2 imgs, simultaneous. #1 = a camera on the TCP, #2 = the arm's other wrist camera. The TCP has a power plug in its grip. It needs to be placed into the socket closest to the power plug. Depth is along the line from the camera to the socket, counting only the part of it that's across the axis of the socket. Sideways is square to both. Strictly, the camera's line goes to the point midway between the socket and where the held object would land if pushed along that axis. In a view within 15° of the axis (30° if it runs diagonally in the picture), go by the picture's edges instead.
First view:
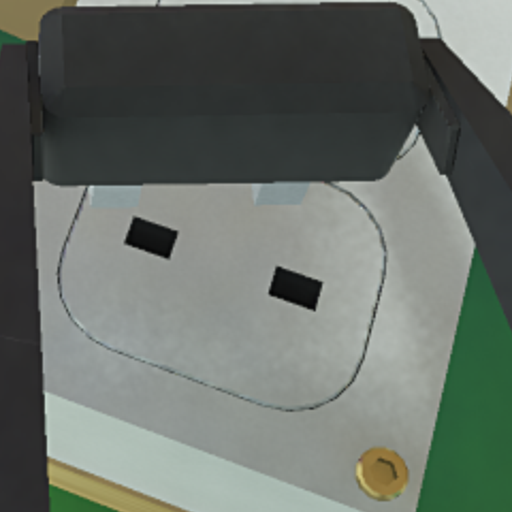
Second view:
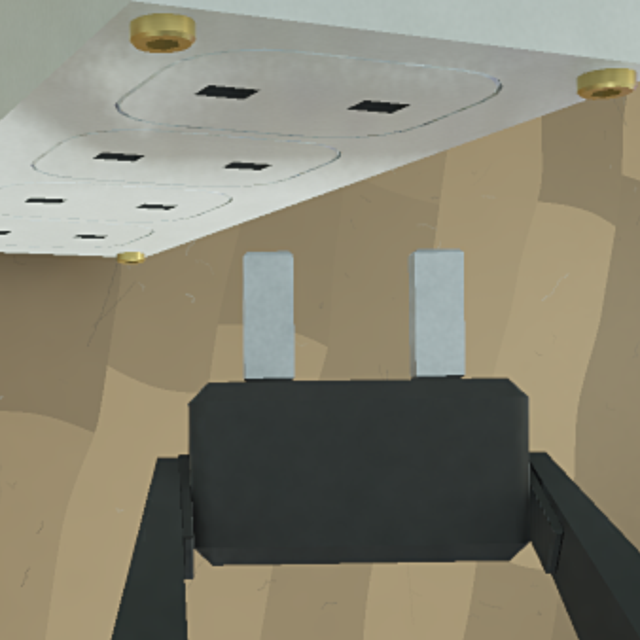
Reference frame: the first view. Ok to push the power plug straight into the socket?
No. Turn the power plug 22° clockwise, as seen from its rear end. Shift the power plug 7 mm to the right. Then push it straight in.
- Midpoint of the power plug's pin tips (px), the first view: (194, 194)
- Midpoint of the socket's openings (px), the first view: (222, 262)
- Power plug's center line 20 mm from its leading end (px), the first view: (212, 128)
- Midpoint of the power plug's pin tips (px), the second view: (351, 251)
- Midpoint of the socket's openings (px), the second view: (304, 99)
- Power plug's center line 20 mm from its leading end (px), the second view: (353, 405)
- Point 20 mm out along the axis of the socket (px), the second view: (306, 256)
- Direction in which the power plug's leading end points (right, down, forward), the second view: [-0.02, -1.00, -0.01]
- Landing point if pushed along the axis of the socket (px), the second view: (349, 104)
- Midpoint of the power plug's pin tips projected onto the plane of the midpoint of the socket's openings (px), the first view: (179, 246)

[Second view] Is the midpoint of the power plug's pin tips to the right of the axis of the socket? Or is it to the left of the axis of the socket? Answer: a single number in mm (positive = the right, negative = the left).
6

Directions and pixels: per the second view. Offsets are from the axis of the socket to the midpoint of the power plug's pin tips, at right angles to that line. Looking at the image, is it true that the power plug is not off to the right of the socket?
No
